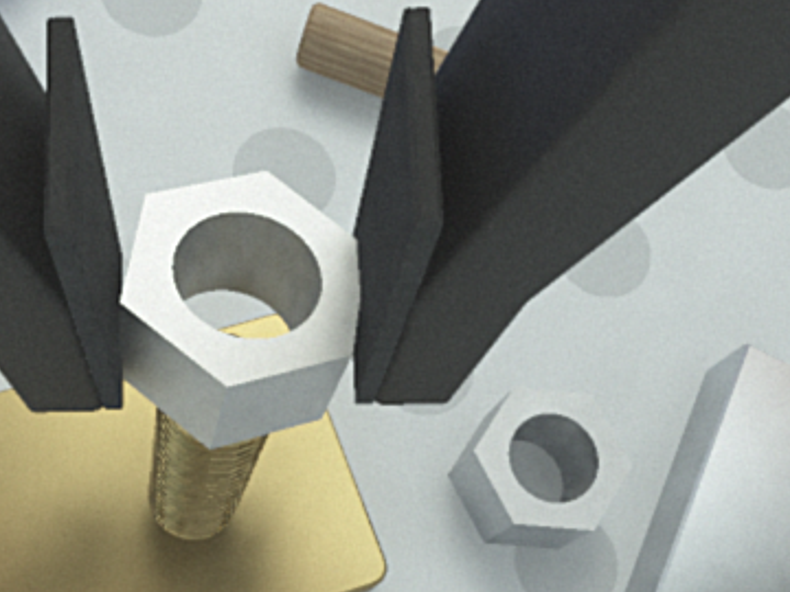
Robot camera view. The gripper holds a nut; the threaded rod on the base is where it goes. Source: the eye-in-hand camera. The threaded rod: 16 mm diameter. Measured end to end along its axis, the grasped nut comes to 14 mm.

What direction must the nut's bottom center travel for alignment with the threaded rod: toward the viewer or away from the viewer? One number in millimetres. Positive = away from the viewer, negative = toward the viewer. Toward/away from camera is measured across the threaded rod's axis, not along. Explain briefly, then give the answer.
Bottom at (228, 347), threaded rod at (221, 387)
Gap along the axis ≈ 2.4 mm
Pushed straight on, it lands at (226, 356)
Its miss has a component of 30.7 px away from the viewer
Scale that way ≈ 7.36 px/mm
Offset = 30.7 / 7.36 = 4.2 mm
So: -4.2

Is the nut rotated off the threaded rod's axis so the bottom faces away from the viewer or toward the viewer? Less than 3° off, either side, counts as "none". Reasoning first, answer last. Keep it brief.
Bottom at (228, 347)
10 mm back along its center line: (242, 295)
If it were straight, that would be at (239, 306)
The difference has a component of 12.6 px away from the viewer
At about 8.06 px/mm, that's 12.6 / 8.06 = 1.6 mm
Its top leans asin(1.6 / 10) = 9° that way, so its bottom points toward the viewer
So: toward
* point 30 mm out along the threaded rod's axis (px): (257, 251)
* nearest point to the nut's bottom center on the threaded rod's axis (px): (223, 379)
